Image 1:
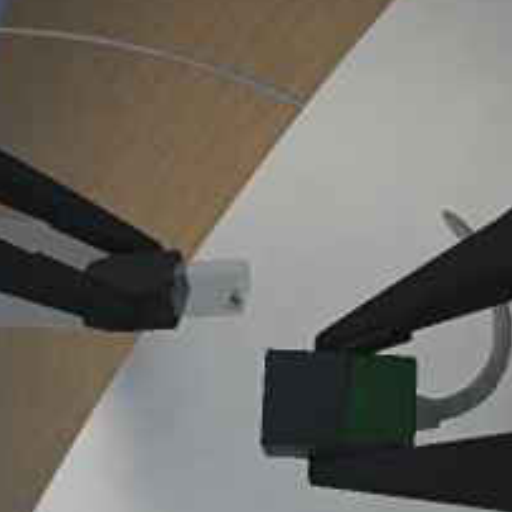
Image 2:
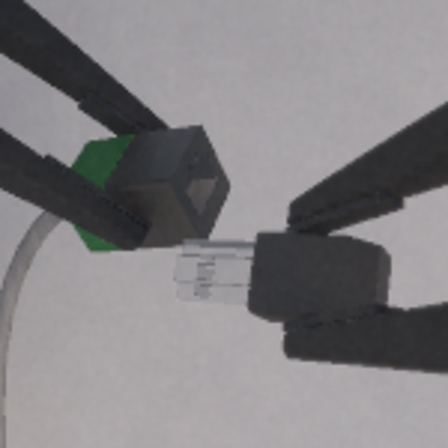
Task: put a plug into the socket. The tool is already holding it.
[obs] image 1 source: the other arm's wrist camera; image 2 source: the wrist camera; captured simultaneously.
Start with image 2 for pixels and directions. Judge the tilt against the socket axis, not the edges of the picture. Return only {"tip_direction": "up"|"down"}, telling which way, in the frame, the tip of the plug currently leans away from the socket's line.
{"tip_direction": "up"}
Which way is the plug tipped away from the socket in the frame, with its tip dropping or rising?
rising
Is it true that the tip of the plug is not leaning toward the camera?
No
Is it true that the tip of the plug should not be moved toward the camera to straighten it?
Yes
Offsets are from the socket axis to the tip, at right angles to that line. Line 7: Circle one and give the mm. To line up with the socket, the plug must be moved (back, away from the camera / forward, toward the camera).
Back, away from the camera, 19 mm
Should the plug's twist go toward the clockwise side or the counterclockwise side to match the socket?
clockwise
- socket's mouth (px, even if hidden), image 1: (266,405)
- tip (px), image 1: (245,286)
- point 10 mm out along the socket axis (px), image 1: (218,403)
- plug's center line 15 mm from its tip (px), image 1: (178,289)
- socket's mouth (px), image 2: (202,184)
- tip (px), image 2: (186,273)
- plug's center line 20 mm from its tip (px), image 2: (288,278)
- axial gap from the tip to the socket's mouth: 6 mm
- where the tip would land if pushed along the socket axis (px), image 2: (159,274)
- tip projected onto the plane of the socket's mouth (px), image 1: (273,287)
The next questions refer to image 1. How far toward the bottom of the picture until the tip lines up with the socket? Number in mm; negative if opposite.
25
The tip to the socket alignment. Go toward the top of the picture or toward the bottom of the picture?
down
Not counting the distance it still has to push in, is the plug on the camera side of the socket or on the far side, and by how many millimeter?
On the far side, 7 mm.
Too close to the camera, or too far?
Too far.
